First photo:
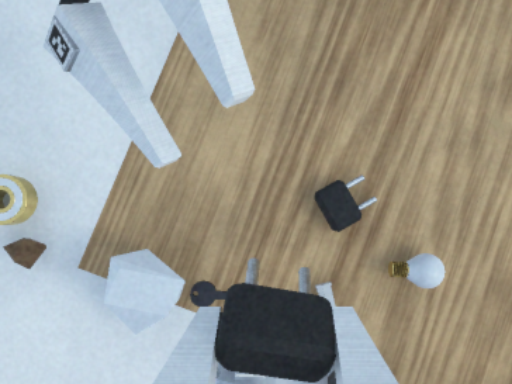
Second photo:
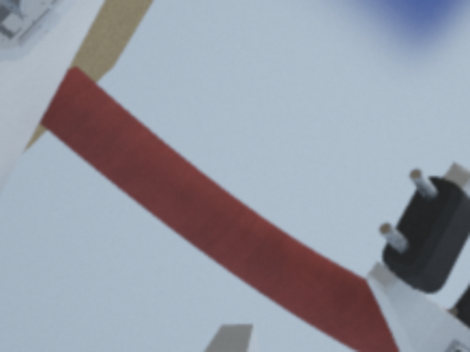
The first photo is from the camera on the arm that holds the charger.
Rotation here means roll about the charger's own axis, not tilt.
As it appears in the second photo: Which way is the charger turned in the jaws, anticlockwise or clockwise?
anticlockwise
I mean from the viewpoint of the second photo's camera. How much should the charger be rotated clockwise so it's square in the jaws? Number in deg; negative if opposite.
+12
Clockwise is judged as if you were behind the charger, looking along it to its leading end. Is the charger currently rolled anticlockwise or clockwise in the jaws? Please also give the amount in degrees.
clockwise, 12°
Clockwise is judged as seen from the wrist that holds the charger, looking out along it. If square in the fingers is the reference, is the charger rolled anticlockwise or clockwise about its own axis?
clockwise
